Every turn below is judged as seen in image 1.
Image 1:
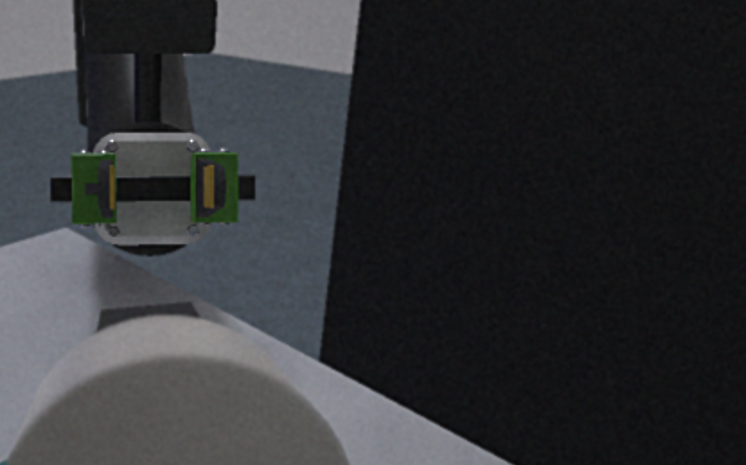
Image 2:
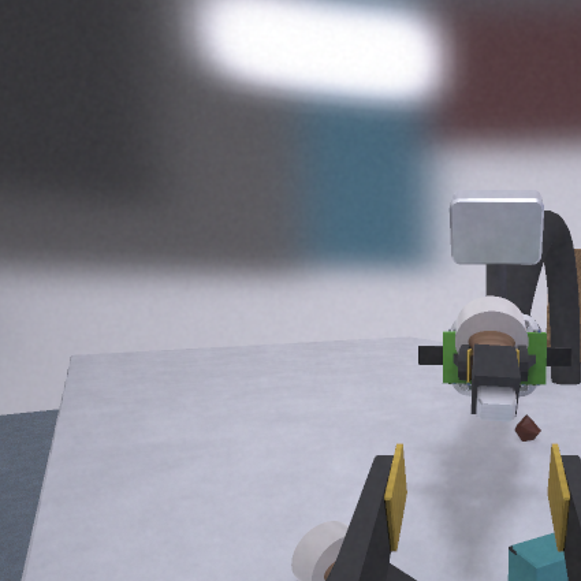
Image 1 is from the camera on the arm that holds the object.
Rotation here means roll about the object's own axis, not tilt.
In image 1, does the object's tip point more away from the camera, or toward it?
Away
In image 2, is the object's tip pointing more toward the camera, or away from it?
Toward
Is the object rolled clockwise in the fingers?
No
